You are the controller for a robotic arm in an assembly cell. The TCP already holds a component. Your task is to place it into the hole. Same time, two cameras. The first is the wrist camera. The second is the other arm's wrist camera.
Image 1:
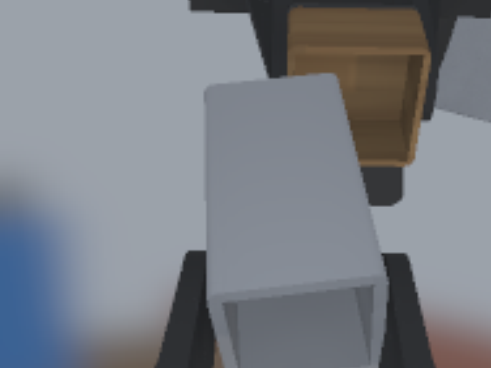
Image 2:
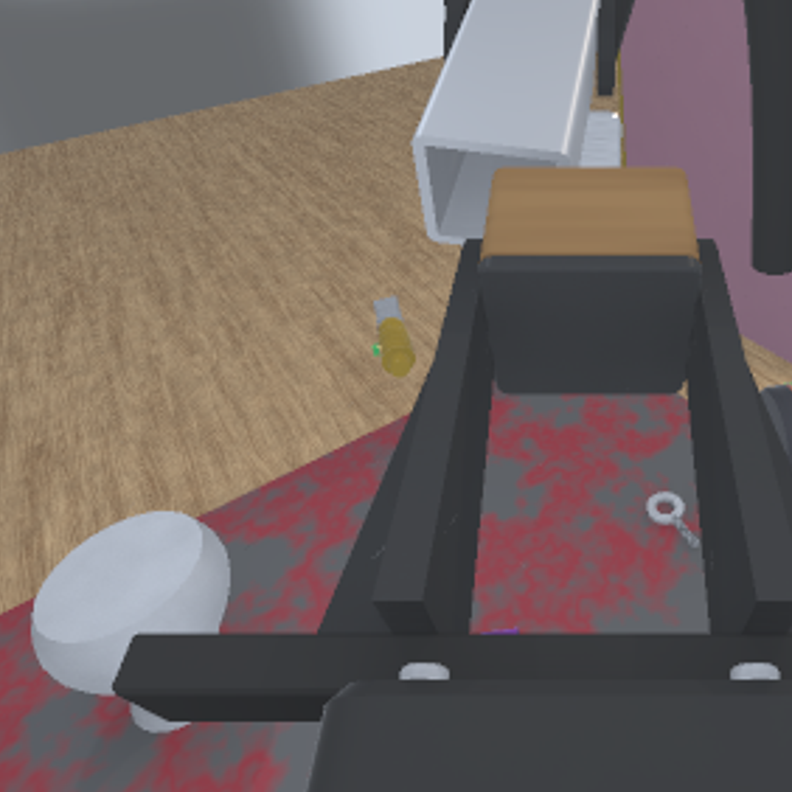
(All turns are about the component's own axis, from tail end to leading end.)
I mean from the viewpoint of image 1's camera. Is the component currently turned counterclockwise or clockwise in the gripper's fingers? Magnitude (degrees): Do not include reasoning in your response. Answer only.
counterclockwise, 3.7°
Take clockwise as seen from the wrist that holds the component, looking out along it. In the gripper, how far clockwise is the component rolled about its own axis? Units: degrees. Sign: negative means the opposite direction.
-3.7
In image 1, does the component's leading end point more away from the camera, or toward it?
away
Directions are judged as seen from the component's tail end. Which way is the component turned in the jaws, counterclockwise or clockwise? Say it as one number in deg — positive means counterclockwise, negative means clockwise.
3.7
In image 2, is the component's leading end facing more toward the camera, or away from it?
toward
